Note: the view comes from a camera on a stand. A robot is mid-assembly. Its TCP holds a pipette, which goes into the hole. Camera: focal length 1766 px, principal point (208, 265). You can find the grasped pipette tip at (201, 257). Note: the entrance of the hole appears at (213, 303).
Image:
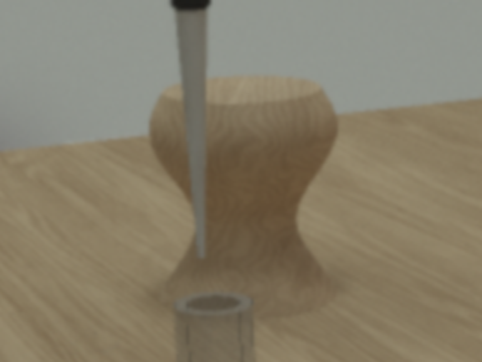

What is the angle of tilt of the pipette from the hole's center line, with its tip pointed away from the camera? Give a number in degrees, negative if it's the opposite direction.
-2
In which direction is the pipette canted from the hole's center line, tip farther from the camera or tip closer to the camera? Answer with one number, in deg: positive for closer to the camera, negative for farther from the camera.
2
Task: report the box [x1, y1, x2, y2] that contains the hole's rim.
[186, 295, 240, 311]
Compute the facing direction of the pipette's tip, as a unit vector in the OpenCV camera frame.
[0.04, 0.97, 0.24]
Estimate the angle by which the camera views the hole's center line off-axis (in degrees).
73°
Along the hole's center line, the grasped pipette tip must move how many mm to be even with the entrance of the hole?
10 mm
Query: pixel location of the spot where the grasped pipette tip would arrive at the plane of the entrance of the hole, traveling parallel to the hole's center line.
(203, 307)
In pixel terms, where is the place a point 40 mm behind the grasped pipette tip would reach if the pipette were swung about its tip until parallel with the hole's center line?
(193, 51)
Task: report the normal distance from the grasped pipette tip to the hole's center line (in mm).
3 mm
